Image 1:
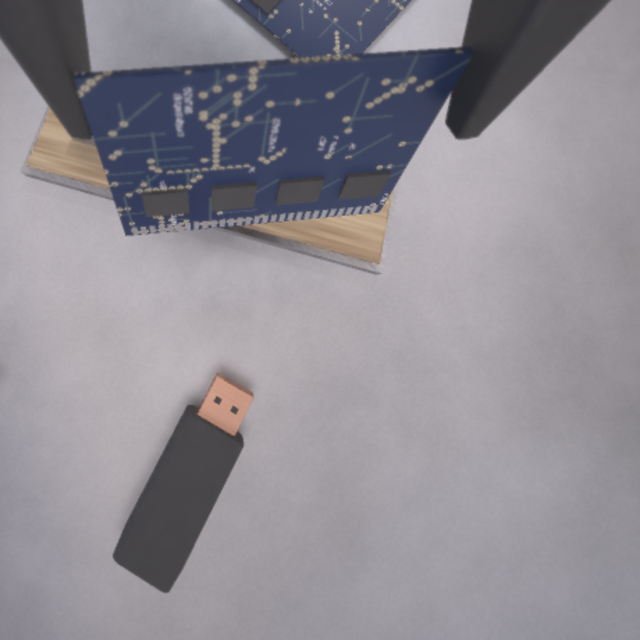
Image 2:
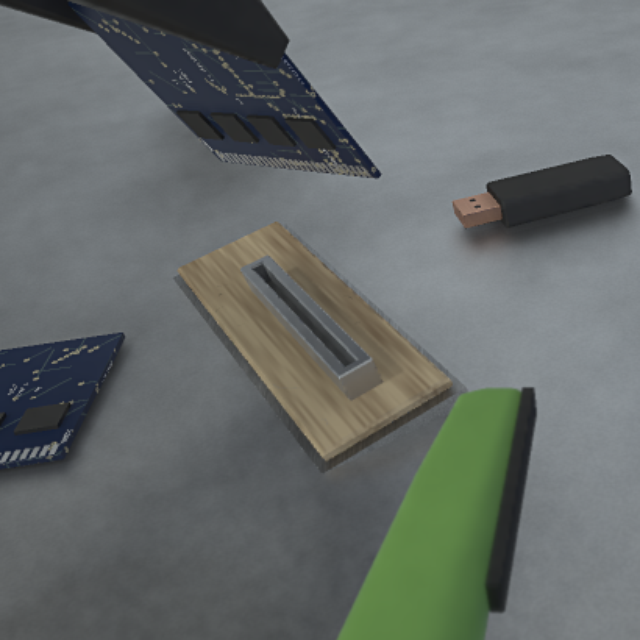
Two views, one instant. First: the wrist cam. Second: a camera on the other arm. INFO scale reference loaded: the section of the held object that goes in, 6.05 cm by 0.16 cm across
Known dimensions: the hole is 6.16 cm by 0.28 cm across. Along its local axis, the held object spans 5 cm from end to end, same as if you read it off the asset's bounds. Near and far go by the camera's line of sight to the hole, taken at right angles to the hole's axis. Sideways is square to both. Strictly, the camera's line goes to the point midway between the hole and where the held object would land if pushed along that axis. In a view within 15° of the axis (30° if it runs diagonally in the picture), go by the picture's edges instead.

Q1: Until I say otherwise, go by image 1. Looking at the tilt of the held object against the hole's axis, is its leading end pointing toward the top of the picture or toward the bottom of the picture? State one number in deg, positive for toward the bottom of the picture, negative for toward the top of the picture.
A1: 17
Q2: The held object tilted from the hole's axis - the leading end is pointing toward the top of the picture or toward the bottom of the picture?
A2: down
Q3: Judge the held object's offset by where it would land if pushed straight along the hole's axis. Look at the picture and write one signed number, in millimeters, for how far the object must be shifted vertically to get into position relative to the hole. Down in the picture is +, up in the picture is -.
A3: -25.9 mm
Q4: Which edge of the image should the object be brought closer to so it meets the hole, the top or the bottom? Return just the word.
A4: top
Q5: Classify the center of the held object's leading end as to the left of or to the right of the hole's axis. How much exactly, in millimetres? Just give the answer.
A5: right, 20.4 mm
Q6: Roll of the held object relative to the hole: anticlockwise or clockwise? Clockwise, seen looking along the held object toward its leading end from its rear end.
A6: anticlockwise
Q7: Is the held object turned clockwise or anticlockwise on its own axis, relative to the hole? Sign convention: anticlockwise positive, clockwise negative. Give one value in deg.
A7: 22
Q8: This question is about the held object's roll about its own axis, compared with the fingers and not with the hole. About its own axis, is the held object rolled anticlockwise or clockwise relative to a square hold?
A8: anticlockwise
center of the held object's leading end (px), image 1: (254,221)
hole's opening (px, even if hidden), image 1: (177,147)
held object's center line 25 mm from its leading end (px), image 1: (264,160)
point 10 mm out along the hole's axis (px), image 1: (174,135)
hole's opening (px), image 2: (299,309)
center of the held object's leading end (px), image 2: (297,167)
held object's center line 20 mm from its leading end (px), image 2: (243,107)
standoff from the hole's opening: 20.8 mm
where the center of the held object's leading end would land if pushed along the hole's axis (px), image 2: (329,236)
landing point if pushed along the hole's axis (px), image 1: (248,235)
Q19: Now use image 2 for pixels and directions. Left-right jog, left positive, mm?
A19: 14.5 mm
